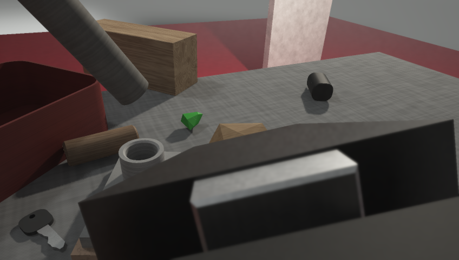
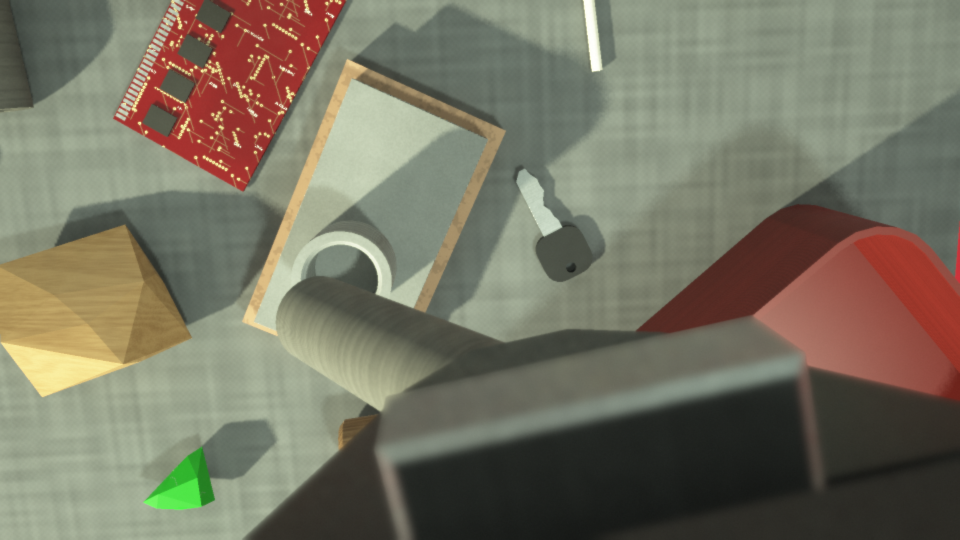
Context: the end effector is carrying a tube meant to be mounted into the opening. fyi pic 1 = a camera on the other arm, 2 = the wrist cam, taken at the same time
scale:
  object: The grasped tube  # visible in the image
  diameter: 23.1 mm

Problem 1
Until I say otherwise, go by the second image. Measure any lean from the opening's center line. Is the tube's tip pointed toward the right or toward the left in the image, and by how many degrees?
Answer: Toward the left, 32°
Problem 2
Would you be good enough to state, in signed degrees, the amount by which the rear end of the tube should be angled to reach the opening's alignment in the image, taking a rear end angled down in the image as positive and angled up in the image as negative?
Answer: +2°
